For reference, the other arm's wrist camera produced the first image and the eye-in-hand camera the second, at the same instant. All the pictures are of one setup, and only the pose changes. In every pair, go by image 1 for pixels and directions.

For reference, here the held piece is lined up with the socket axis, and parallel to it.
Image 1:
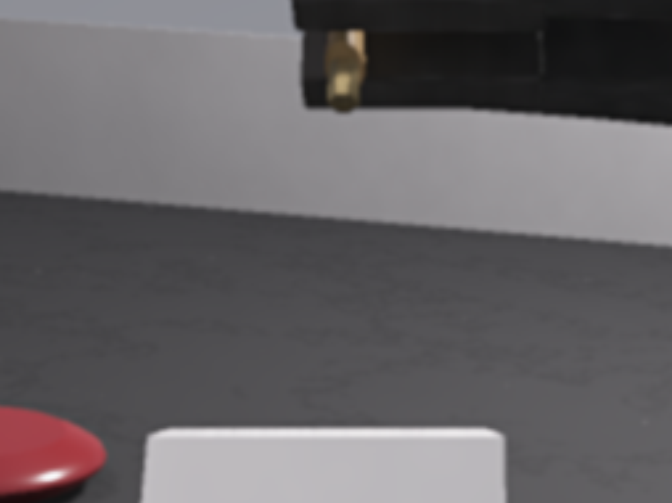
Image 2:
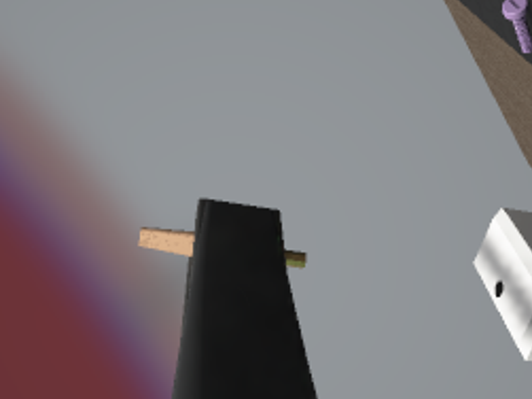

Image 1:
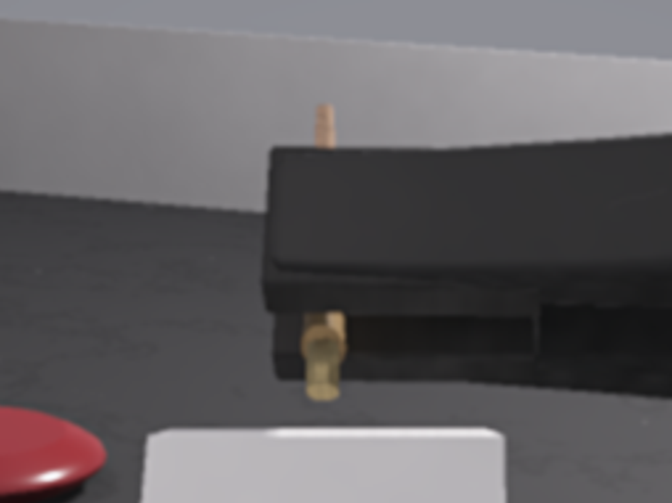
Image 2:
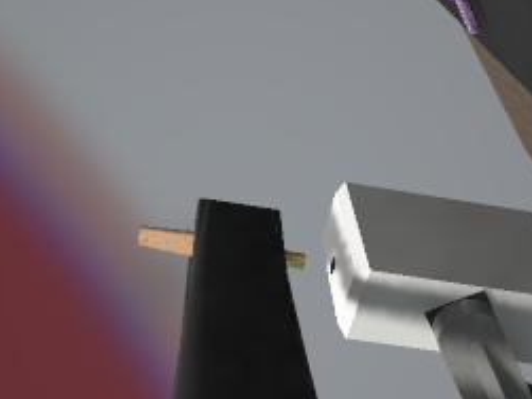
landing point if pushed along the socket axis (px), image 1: (320, 443)
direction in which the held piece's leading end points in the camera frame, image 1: [0.03, 0.91, -0.41]

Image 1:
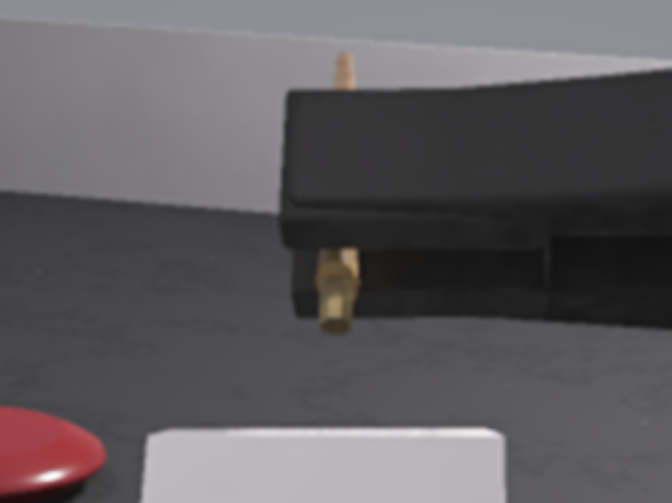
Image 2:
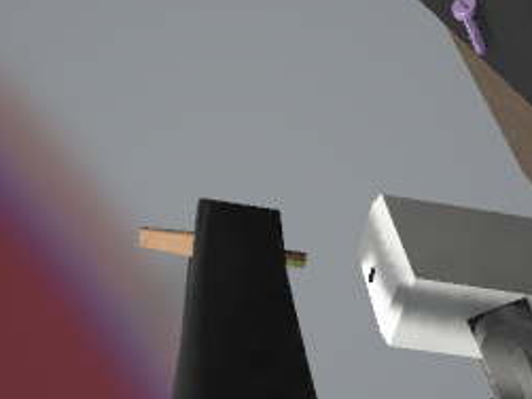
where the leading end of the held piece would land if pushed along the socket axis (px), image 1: (330, 453)
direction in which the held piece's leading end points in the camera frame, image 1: [0.00, 0.91, -0.42]

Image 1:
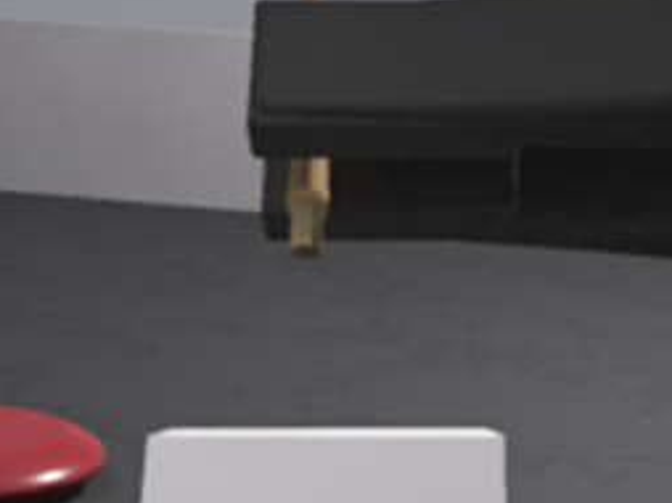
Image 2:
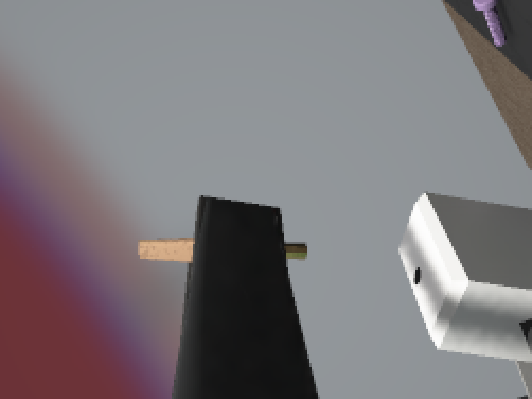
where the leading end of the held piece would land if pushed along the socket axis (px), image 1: (297, 447)
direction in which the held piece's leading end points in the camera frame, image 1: [0.01, 0.96, -0.26]

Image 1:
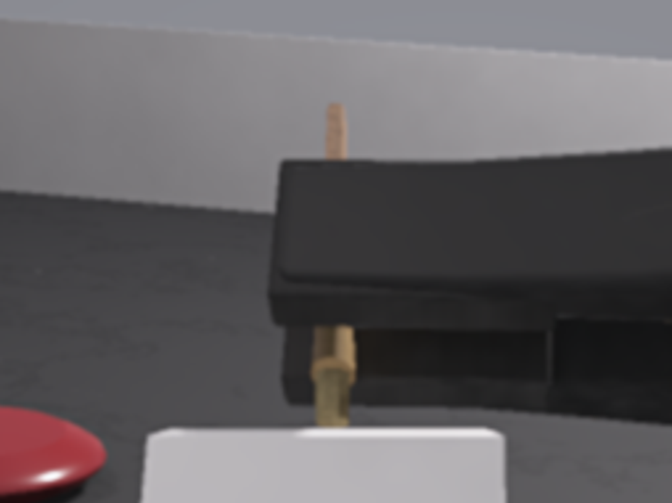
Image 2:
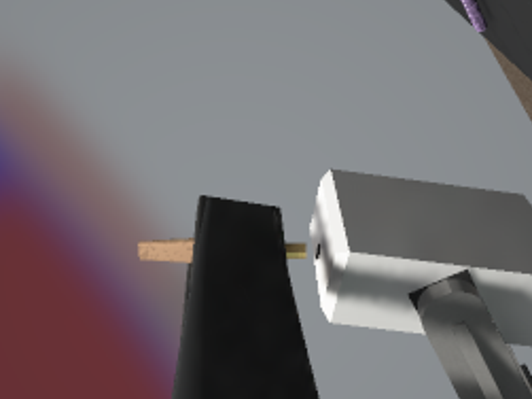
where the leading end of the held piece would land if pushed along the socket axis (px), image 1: (331, 446)
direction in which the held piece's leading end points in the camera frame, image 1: [0.01, 0.96, -0.28]

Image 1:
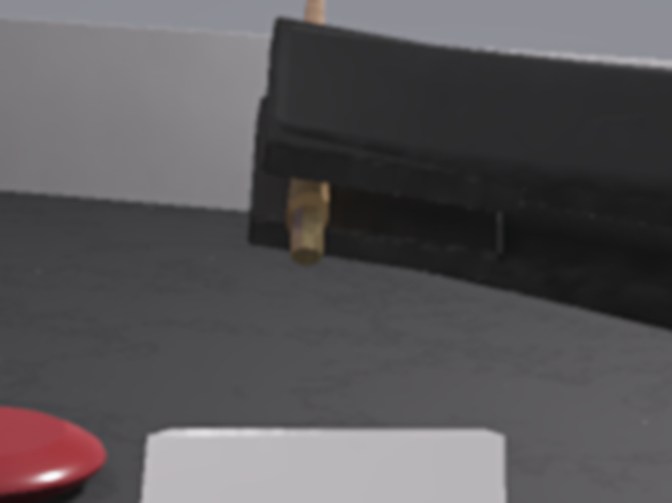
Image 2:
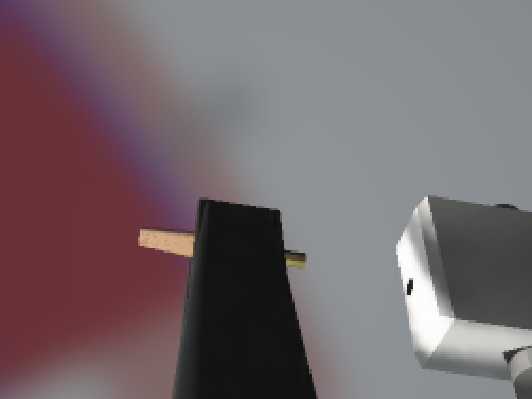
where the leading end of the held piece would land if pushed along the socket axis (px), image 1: (297, 445)
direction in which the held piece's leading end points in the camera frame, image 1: [0.01, 0.91, -0.41]
